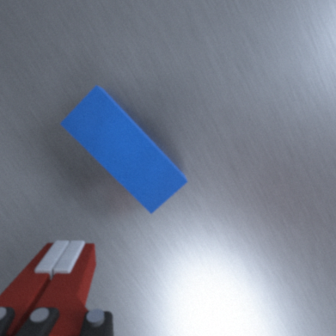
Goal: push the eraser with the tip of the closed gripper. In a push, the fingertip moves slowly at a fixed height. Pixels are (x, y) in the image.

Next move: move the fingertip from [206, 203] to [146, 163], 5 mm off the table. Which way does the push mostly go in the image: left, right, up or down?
left

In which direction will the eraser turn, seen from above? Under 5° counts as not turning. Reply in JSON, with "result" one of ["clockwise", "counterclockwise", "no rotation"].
{"result": "no rotation"}
